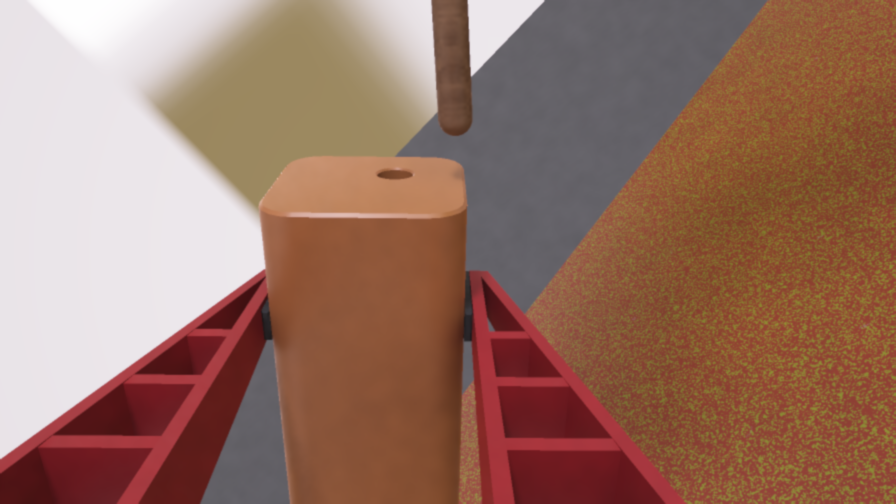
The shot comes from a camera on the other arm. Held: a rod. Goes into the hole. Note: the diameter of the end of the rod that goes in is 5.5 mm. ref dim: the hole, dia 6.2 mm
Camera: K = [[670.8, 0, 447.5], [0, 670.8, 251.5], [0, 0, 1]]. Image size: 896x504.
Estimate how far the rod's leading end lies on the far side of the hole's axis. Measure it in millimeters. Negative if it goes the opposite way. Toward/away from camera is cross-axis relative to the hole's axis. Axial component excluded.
-7
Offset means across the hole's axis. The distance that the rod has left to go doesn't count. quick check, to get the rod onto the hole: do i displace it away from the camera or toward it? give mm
away from the camera, 7 mm
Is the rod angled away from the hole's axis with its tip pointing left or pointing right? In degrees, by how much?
3.8 deg right
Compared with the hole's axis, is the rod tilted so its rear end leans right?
No
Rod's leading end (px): [456, 135]
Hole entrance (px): [395, 173]
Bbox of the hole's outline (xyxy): [377, 168, 412, 178]
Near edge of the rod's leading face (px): [456, 137]
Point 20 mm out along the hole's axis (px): [392, 53]
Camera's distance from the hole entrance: 11.7 cm
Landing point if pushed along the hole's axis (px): [455, 185]
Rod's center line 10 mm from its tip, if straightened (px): [457, 71]
